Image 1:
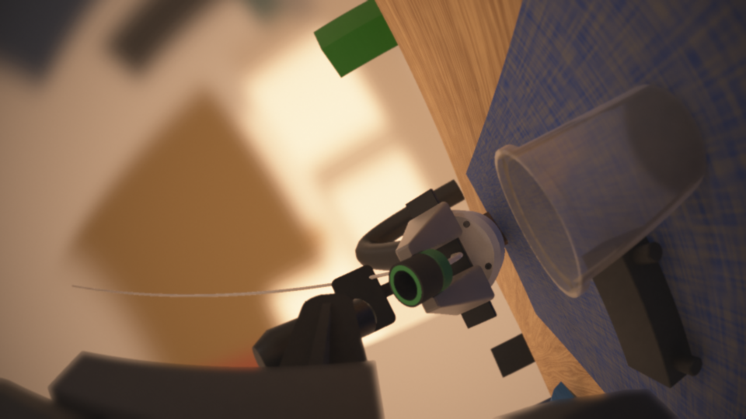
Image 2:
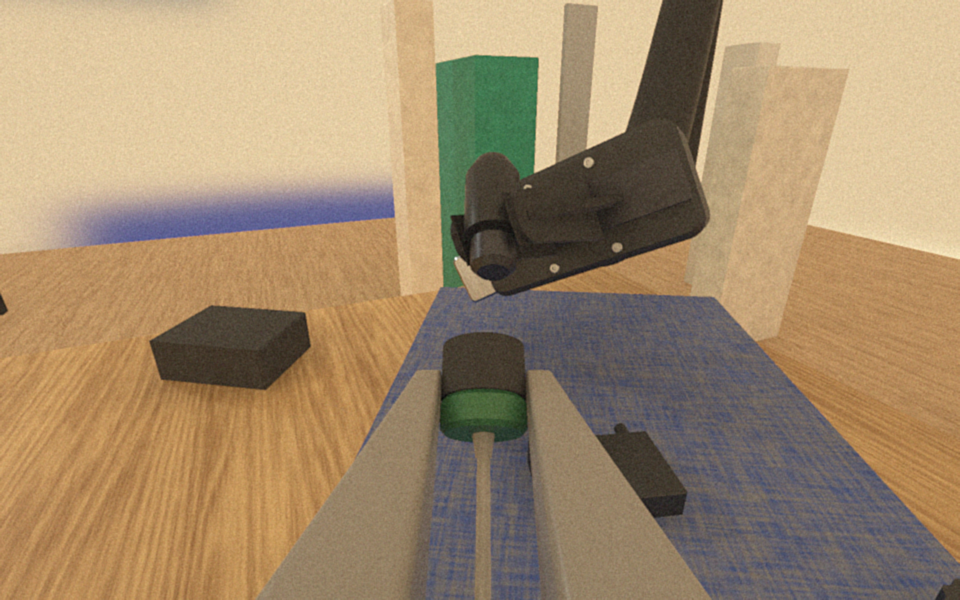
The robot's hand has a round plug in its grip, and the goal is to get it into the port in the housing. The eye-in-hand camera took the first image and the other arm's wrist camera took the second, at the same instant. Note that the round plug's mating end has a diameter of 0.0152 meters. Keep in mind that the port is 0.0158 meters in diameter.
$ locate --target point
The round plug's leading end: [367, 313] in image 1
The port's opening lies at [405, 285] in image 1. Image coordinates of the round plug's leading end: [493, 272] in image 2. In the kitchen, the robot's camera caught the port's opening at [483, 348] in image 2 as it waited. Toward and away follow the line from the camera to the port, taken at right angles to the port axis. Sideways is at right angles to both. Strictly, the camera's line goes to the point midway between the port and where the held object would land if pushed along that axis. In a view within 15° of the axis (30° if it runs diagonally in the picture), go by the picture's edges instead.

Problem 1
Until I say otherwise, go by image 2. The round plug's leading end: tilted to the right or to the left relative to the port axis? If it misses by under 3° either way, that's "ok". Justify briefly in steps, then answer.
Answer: Leading end at [493, 272]
30 mm back along its center line: [492, 201]
If it were straight, that would be at [492, 201]
The difference has a component of 0.4 px to the right
At about 2.8 px/mm, that's 0.4 / 2.8 = 0.1 mm
Its back end leans asin(0.1 / 30) = 0° that way
Answer: ok
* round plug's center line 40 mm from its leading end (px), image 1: [279, 355]
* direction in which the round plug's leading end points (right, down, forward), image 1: [0.75, -0.21, 0.62]
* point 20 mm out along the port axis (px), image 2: [483, 287]
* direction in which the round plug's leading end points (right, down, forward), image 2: [0.00, 0.88, -0.48]
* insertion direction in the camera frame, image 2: [0.00, 0.88, -0.48]
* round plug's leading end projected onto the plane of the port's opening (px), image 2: [494, 357]
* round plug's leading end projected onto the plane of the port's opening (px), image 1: [416, 287]
